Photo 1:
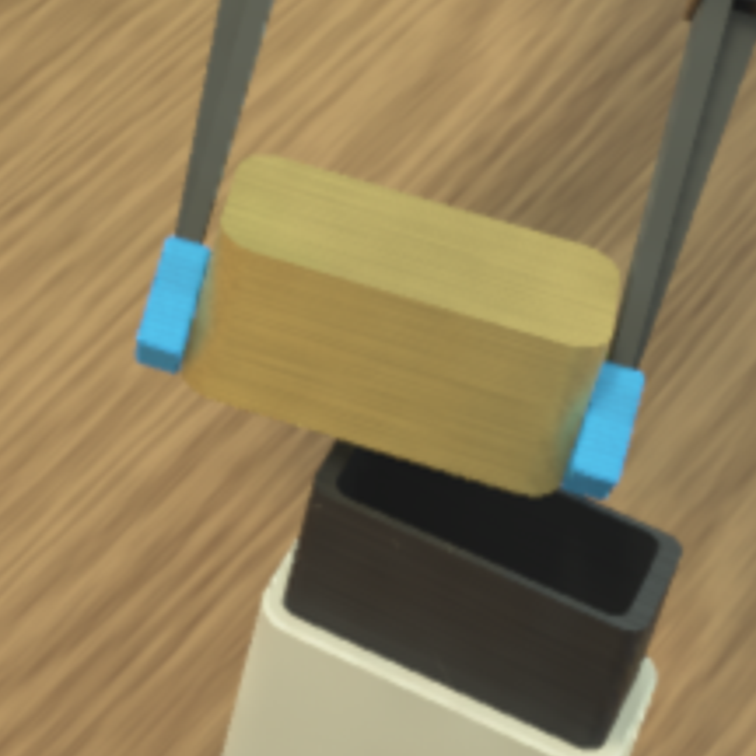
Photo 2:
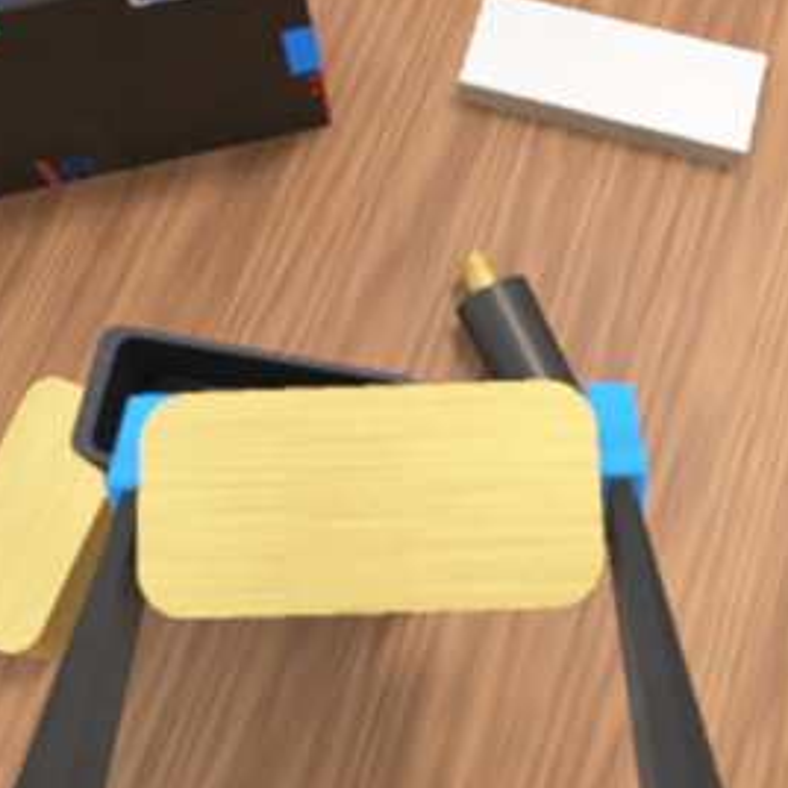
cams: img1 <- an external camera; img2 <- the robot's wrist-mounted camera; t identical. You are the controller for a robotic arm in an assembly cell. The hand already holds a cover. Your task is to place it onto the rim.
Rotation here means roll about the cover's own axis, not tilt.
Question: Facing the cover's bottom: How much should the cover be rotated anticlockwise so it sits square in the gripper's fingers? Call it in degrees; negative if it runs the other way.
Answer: 0
